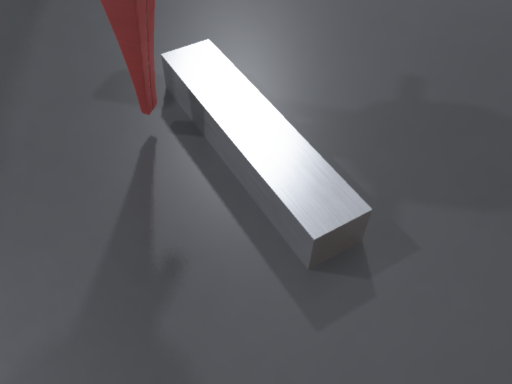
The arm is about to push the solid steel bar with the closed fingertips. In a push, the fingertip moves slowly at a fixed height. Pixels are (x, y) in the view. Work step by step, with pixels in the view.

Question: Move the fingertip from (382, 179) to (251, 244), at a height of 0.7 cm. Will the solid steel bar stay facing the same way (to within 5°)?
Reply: Center of mass: (251, 137)
Looking along the push, its line passes 6.0 cm left of the center of mass.
Pushing on the left turns it clockwise.
Answer: No.
